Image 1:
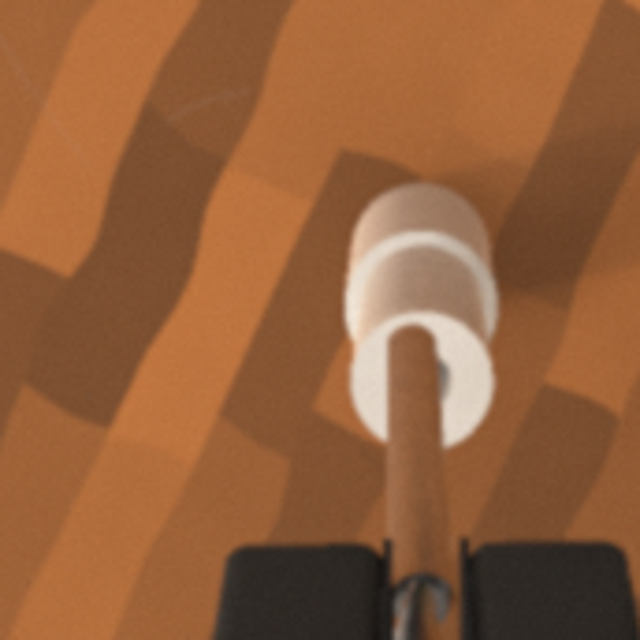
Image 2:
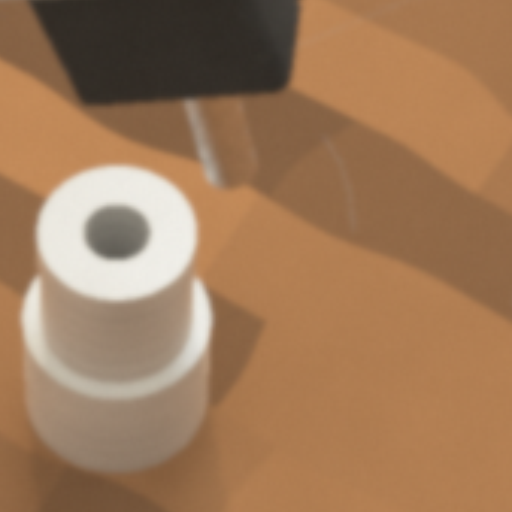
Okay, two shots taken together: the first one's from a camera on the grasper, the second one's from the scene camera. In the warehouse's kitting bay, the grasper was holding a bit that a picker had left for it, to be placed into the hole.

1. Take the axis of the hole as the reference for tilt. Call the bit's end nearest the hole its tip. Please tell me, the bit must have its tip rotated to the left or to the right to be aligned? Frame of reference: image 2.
To the left.

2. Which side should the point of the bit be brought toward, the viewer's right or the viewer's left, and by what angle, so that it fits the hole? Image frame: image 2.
The viewer's left, 10.3°

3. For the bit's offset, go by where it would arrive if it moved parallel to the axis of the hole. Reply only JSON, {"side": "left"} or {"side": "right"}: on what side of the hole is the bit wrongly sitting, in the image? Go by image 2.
{"side": "right"}

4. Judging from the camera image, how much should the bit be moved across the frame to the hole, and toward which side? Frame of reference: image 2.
12.8 mm toward the left

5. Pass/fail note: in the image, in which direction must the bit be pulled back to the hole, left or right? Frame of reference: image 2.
Left
